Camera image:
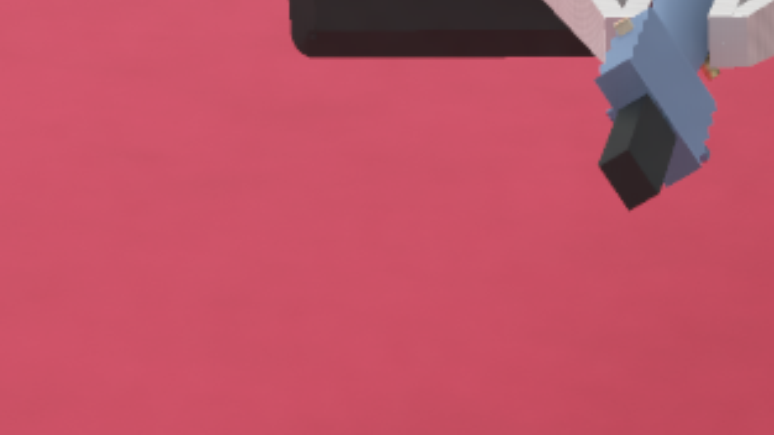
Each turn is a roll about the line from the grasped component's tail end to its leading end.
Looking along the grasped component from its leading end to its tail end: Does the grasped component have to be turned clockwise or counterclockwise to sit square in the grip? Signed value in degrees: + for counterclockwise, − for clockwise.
-31
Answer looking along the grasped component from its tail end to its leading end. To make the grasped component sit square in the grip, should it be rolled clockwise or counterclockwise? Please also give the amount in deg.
Counterclockwise, 31°
